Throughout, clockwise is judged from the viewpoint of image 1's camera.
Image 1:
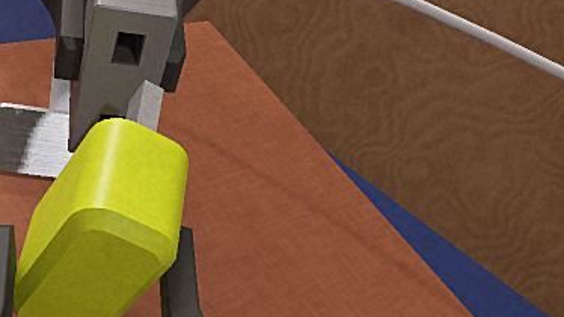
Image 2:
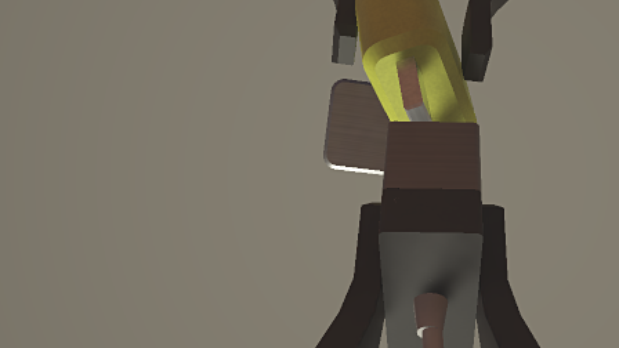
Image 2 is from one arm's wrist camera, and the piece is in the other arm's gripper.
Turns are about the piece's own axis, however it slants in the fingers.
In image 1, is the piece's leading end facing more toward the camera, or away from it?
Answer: Away
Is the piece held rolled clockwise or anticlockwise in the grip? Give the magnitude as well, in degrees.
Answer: 26° clockwise
